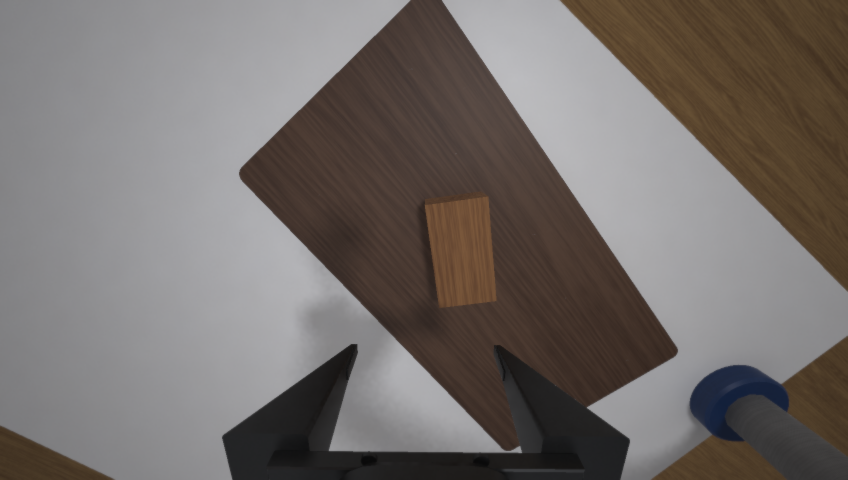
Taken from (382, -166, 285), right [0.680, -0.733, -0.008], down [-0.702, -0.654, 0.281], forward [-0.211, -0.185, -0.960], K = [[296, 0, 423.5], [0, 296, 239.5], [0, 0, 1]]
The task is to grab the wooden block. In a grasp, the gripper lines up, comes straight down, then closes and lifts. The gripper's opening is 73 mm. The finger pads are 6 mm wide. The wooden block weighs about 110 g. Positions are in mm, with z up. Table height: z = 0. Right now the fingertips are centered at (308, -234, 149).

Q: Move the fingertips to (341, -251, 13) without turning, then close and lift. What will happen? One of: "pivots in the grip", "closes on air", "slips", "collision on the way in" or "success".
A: success

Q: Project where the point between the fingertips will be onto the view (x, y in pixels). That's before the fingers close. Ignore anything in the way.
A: (461, 247)

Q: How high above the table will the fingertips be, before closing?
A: 13 mm

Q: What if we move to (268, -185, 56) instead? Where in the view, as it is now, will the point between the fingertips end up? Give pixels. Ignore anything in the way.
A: (350, 273)

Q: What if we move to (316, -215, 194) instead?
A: (401, 381)

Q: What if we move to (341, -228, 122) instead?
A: (454, 279)

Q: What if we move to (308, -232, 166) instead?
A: (422, 368)

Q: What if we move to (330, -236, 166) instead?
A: (460, 344)

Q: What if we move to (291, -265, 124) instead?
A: (442, 368)

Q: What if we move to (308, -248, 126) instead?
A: (441, 337)

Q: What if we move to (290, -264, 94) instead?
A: (438, 340)
